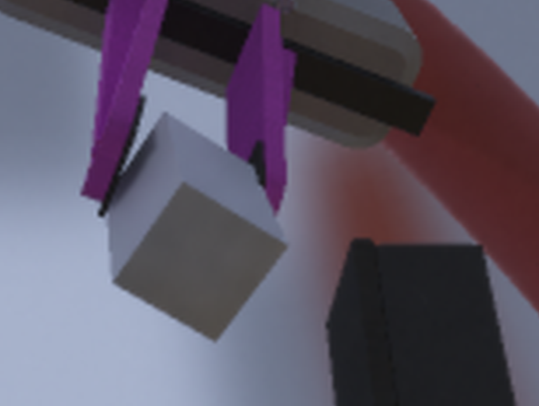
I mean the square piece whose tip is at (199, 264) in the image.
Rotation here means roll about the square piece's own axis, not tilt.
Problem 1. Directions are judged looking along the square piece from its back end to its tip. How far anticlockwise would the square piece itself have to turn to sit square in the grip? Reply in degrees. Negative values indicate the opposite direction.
-12

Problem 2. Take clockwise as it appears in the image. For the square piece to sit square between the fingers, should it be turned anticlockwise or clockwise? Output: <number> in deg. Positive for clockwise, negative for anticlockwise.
-12

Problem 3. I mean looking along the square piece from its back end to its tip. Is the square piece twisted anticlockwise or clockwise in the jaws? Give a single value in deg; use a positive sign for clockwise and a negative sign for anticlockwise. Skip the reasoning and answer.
-12
